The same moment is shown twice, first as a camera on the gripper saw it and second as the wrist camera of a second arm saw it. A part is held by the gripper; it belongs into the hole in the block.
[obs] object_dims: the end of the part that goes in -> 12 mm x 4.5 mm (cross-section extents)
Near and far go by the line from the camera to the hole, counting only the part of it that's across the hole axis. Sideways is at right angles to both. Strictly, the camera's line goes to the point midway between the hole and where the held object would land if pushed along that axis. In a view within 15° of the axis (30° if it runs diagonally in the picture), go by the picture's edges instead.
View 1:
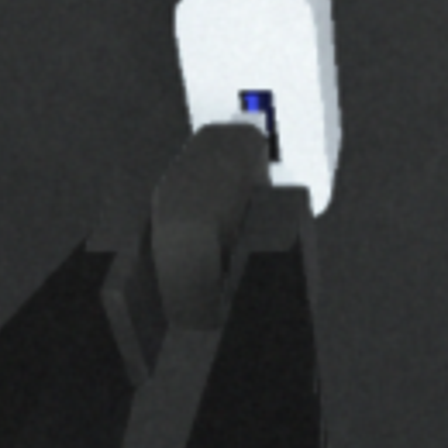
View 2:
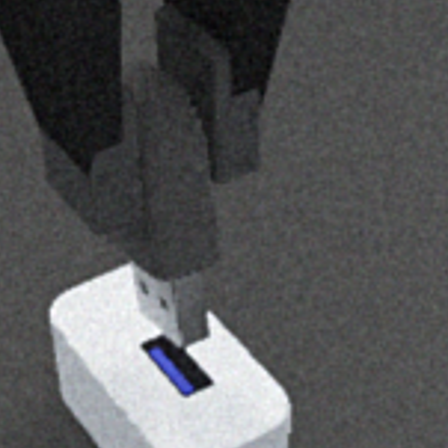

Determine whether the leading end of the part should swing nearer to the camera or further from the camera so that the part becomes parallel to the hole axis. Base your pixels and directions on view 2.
further
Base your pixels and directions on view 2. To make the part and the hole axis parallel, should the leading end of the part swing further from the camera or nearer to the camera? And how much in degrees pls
further, 11 degrees
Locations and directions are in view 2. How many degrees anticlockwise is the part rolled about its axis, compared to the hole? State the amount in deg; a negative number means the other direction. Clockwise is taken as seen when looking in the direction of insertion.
0
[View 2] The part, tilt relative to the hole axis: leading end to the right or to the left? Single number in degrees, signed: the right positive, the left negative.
5
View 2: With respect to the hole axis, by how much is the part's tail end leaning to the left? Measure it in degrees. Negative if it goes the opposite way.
5
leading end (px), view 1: x=252, y=152
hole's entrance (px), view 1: x=260, y=127
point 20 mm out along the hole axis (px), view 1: x=233, y=209
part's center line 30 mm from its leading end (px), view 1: x=201, y=253
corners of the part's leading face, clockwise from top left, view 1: x=232, y=112, x=264, y=111, x=272, y=192, x=241, y=192
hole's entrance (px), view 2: x=176, y=363
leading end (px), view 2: x=174, y=325
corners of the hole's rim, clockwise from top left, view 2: x=137, y=344, x=168, y=330, x=217, y=383, x=184, y=399
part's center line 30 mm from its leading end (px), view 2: x=140, y=120
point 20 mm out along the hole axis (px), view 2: x=168, y=252
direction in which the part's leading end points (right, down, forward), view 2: [0.19, 0.81, 0.55]
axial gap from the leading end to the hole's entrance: 7.0 mm
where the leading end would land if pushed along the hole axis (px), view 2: x=177, y=362
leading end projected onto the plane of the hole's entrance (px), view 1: x=261, y=126
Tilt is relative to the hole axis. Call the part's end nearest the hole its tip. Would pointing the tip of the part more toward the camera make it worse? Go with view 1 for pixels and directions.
No
